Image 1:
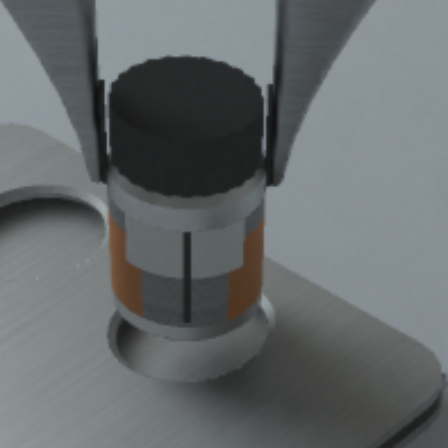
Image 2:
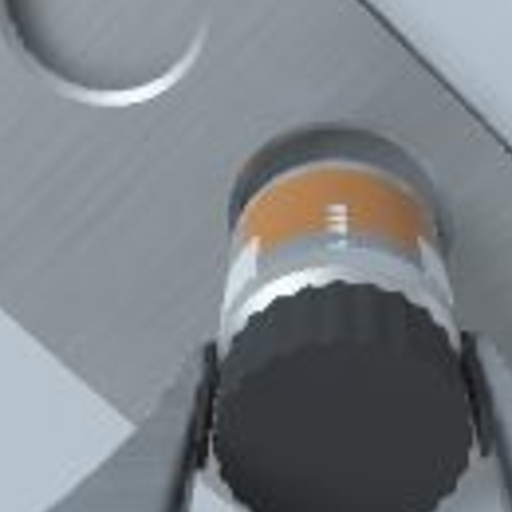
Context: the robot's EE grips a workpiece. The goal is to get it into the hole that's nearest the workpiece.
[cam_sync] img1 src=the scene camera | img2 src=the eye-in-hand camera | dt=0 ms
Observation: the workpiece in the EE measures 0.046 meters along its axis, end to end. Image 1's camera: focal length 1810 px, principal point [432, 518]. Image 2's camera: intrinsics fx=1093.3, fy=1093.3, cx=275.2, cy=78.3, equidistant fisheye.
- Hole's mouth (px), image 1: [191, 326]
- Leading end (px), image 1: [187, 300]
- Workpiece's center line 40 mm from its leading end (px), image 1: [186, 126]
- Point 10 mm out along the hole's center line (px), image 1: [185, 287]
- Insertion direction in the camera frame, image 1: [0.02, 0.70, 0.72]
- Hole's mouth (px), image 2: [339, 226]
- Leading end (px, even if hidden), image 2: [335, 248]
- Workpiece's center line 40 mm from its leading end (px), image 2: [341, 414]
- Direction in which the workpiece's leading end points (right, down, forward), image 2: [0.03, -0.32, 0.95]
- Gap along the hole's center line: 6.9 mm
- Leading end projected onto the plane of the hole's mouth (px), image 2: [339, 227]
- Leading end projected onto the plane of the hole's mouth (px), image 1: [191, 326]

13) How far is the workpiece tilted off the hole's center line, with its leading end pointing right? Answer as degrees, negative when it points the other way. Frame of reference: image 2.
-7

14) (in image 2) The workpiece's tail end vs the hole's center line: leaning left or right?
Right

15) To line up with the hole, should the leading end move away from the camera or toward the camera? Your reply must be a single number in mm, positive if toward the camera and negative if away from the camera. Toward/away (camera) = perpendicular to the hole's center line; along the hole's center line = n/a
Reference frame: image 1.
-0.1
